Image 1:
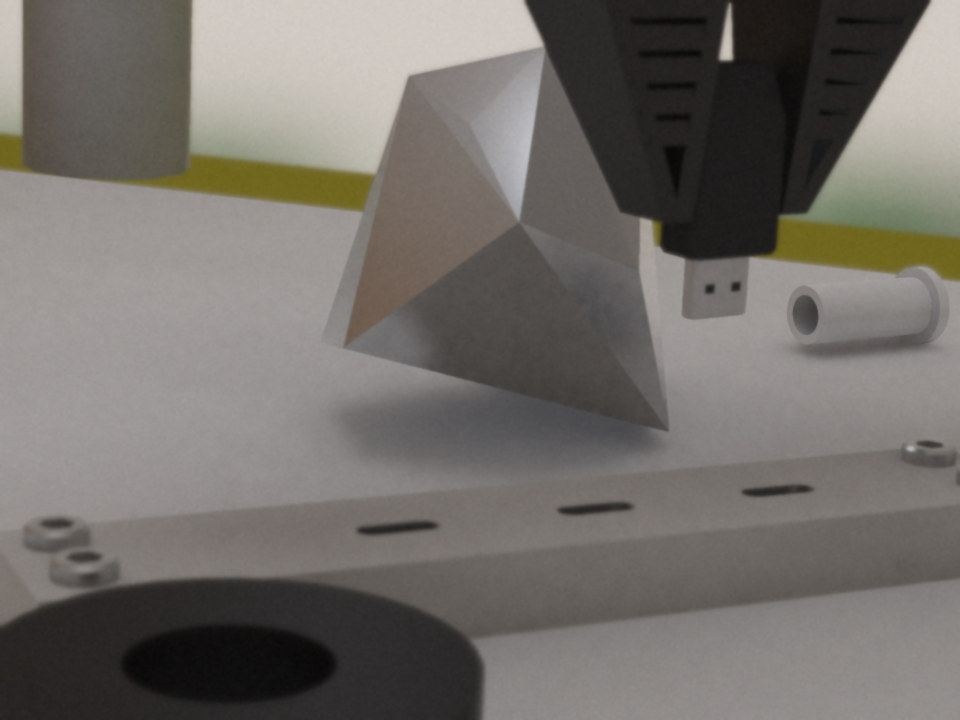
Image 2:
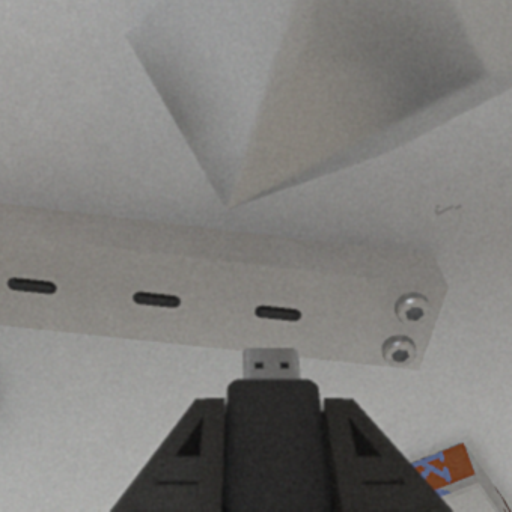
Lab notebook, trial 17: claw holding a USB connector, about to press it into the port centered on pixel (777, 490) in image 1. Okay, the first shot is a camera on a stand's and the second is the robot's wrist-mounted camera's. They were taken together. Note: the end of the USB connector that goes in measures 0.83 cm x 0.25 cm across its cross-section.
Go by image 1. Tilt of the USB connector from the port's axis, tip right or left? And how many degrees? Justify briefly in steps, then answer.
Tip at (713,315)
20 mm back along its center line: (726,133)
If it were straight, that would be at (726,133)
The difference has a component of 0.2 px left
At about 9.34 px/mm, that's 0.2 / 9.34 = 0.0 mm
Its back end leans asin(0.0 / 20) = 0° that way
So: 0 degrees

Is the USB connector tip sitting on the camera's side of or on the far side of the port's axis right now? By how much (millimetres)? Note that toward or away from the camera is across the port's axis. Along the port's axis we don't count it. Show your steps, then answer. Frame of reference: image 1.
Image 1: tip at (713,315), port at (777,490)
Image 2: tip at (270,352), port at (278,313)
Let g be the gap along the axis, d the offset away from image 1's camera, and s the offset to the right in image 1
s ≈ -8.4 mm
In image 1 it looks 18.6 mm out along the axis: 0.96 g + 0.28 d + 0.01 s = 18.6
In image 2 it looks -1.5 mm across the axis (right is positive): 0.72 d + 0.7 s = -1.5
Solving: g = 17.7 mm, d = 6.1 mm
So: 6.1 mm to the far side

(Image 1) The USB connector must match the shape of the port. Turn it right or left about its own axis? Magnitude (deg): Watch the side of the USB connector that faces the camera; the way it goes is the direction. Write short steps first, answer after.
Across its tip, its midline runs from (684,318) to (742,312)
Matched to the port, that would run from (681,317) to (745,313)
So it's rolled about 8° right
So: 8 degrees left
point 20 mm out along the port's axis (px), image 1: (792,310)
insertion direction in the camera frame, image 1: [-0.04, 0.97, 0.23]
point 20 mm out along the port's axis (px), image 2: (285,415)
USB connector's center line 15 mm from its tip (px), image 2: (275,453)
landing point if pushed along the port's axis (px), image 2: (266,269)
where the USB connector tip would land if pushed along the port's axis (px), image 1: (702,469)
